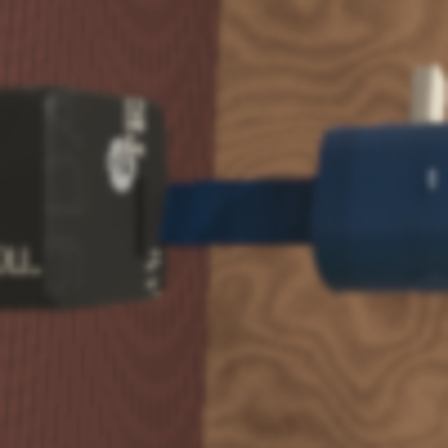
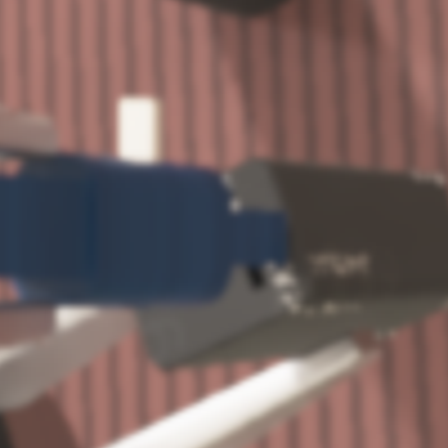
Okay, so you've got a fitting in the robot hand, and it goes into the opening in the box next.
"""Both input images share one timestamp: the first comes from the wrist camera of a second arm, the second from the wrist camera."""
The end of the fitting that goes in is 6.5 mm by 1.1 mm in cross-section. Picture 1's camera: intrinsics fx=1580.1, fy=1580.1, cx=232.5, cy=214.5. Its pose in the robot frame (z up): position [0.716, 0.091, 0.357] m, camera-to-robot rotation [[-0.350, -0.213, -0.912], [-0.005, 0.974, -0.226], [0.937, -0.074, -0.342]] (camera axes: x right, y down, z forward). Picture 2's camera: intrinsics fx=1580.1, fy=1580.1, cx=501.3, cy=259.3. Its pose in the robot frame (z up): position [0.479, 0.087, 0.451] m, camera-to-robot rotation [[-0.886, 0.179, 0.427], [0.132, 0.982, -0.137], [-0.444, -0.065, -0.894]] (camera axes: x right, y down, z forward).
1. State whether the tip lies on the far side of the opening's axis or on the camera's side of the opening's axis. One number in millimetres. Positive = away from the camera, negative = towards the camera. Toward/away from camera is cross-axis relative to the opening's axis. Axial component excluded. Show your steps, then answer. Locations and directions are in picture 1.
Picture 1: tip at [164, 214], opening at [140, 217]
Picture 2: tip at [283, 239], opening at [249, 258]
Let g be the gap along the axis, d the offset away from picture 1's camera, and s the offset downward in picture 1
s ≈ -0.2 mm
In picture 1 it looks 2.3 mm out along the axis: 0.92 g + 0.4 d = 2.3
In picture 2 it looks -3.9 mm out along the axis: 0.56 g - 0.77 d - 0.31 s = -3.9
Solving: g = 0.2 mm, d = 5.3 mm
Final answer: 5.3
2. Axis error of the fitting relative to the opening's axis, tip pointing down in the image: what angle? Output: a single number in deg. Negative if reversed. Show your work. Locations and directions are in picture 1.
Tip at [164, 214]
20 mm back along its center line: [364, 208]
If it were straight, that would be at [365, 214]
The difference has a component of 6.1 px up in the image
At about 10.91 px/mm, that's 6.1 / 10.91 = 0.6 mm
Its rear end leans asin(0.6 / 20) = 2° that way, so its tip points down in the image
Final answer: 2
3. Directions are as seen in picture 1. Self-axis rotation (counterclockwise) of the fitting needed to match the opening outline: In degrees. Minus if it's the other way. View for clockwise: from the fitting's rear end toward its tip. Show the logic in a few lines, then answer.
Across its tip, its midline runs from [160, 241] to [168, 188]
Matched to the opening, that would run from [165, 244] to [164, 185]
So it's rolled about 23° clockwise
Final answer: 23
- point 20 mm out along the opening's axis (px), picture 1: [347, 217]
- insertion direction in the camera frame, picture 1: [-0.94, 0.00, 0.35]
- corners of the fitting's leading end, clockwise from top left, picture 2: [280, 215], [286, 215], [286, 263], [279, 263]
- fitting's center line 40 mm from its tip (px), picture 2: [36, 229]
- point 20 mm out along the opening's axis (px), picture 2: [142, 259]
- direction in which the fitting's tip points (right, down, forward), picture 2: [0.45, 0.01, 0.89]
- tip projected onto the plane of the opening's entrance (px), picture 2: [284, 239]
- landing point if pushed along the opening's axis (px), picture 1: [162, 214]
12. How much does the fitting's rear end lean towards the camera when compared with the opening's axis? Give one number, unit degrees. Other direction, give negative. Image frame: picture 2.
-2
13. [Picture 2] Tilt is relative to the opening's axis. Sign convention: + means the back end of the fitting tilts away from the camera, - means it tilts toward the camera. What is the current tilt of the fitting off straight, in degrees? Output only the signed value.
+2
